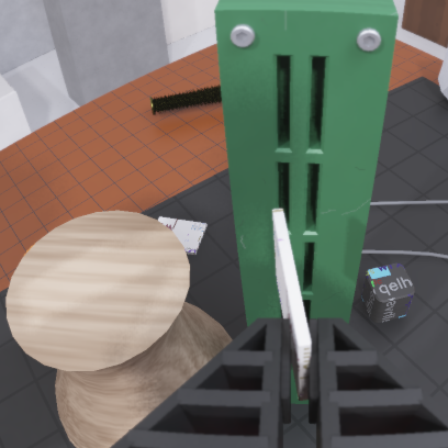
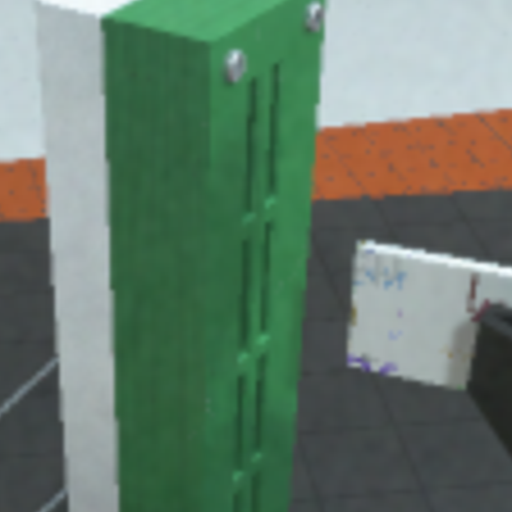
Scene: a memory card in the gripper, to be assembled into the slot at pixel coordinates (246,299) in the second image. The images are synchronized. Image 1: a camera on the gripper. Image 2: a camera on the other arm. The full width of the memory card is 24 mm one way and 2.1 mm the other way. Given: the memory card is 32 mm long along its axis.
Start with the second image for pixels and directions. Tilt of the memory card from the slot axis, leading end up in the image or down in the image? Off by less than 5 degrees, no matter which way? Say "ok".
Down
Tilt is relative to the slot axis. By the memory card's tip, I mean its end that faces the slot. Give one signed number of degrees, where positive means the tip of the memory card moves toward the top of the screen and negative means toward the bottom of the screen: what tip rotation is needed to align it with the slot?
7.1
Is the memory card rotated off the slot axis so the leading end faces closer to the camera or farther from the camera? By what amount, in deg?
8.8 degrees closer
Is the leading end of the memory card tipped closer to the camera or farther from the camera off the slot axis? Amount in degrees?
8.8 degrees closer
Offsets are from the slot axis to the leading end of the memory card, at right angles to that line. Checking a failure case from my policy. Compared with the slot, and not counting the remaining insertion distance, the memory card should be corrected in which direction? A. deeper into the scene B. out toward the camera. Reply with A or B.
A
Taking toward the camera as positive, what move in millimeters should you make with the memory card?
-3.5 mm
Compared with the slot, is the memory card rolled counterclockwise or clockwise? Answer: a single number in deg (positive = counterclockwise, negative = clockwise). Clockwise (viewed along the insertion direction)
1.0
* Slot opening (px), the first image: [283, 200]
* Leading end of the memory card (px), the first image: [279, 246]
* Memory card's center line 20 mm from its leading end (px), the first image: [293, 322]
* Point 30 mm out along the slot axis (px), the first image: [277, 296]
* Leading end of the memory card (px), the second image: [352, 304]
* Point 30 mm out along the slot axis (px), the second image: [398, 351]
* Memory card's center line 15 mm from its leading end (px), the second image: [440, 322]
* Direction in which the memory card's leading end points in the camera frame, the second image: [-0.92, -0.23, 0.33]
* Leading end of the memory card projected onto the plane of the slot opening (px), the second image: [248, 270]
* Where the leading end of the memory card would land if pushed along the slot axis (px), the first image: [283, 183]
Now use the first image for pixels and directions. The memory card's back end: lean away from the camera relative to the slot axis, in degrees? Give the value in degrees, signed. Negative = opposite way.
-1.4
